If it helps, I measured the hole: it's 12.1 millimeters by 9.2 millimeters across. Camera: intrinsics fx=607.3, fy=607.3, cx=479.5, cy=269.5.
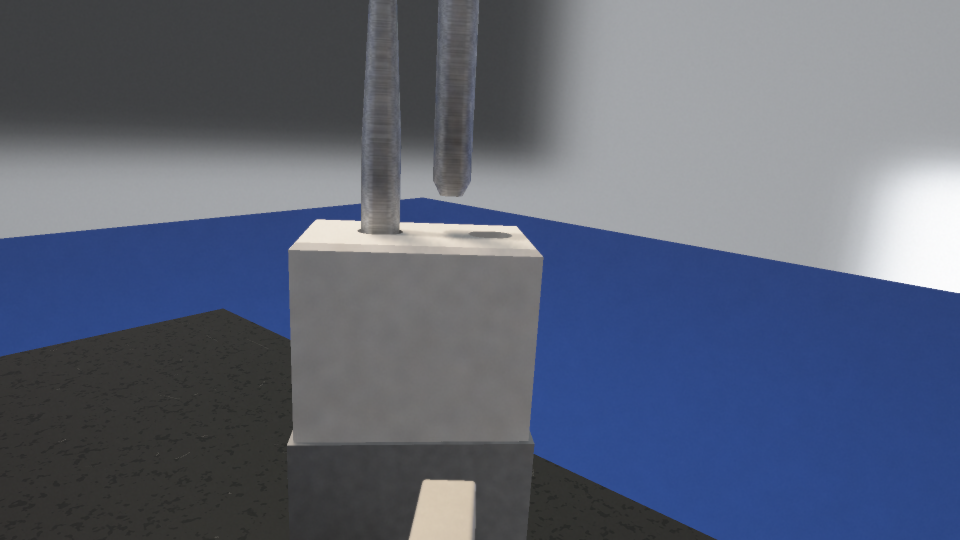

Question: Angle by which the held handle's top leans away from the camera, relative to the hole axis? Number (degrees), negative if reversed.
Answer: 0
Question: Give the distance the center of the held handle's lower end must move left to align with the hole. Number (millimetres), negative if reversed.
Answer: -11.2
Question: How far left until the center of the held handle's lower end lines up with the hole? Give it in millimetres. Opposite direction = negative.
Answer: -11.2
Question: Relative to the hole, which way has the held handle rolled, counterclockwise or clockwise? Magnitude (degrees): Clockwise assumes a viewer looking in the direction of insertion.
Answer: 0°
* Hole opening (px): x=490, y=234
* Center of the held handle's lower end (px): x=451, y=195
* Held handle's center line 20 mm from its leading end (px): x=454, y=119
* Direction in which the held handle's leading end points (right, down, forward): [-0.05, 0.97, 0.25]
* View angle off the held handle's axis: 82°
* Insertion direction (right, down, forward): [-0.05, 0.97, 0.25]
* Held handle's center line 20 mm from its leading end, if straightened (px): x=454, y=119
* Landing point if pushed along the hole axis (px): x=449, y=231
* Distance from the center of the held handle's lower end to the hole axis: 11.2 mm
